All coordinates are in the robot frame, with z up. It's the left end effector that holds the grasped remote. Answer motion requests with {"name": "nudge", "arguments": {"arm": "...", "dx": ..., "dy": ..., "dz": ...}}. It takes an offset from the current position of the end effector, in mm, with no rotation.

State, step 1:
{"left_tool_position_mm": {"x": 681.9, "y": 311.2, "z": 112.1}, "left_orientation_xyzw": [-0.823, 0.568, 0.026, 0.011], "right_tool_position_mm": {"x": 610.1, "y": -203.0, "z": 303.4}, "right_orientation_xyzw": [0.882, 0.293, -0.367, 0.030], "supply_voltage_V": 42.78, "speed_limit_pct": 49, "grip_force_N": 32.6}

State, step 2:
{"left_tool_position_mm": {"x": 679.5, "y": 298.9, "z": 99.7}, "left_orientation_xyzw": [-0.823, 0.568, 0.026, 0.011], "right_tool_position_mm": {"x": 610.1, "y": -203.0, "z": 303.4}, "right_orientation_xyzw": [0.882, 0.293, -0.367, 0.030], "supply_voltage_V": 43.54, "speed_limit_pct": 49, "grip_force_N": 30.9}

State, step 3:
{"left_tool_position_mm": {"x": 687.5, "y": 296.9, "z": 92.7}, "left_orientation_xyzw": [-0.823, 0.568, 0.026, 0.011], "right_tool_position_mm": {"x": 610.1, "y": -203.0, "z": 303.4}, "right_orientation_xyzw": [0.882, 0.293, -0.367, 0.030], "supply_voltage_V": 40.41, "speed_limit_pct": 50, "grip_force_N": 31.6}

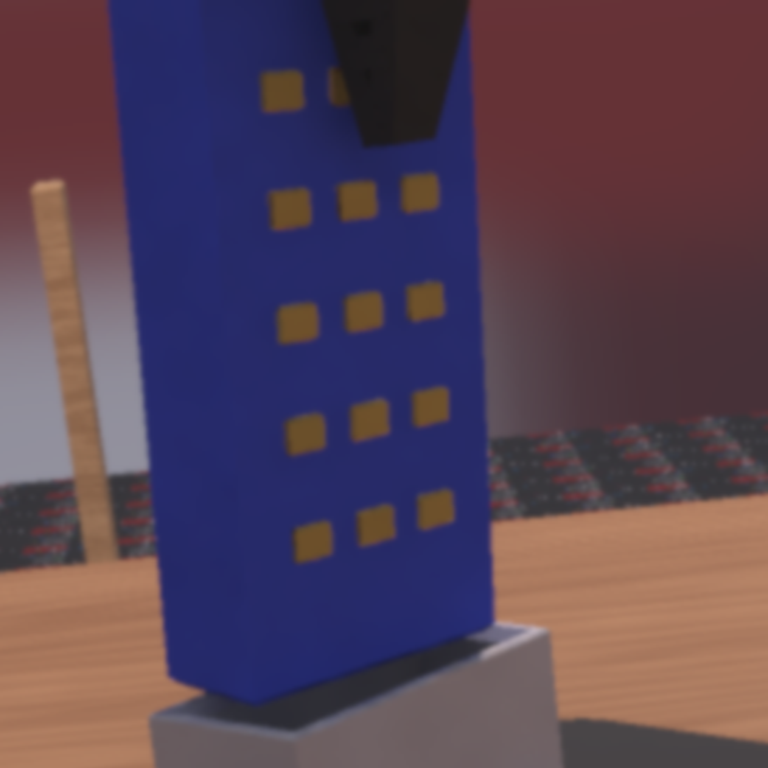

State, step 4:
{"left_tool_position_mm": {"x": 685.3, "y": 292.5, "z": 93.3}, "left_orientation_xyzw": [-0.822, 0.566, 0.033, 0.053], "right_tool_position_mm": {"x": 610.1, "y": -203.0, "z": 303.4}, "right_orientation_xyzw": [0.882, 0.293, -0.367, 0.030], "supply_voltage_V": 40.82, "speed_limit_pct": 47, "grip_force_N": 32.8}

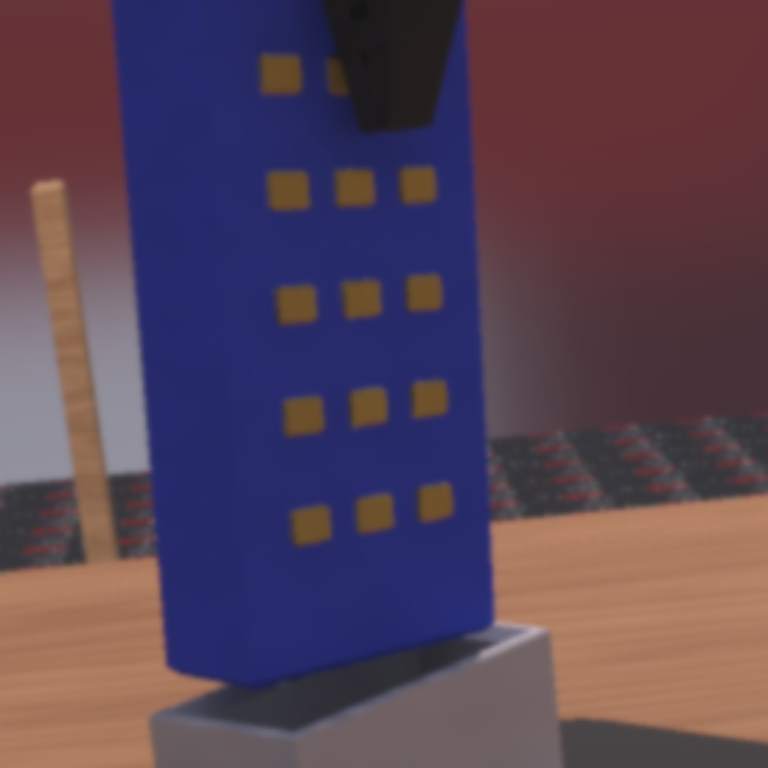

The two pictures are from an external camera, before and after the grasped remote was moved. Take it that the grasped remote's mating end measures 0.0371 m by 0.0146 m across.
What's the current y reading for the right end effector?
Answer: -203.0

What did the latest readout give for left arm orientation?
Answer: [-0.822, 0.566, 0.033, 0.053]
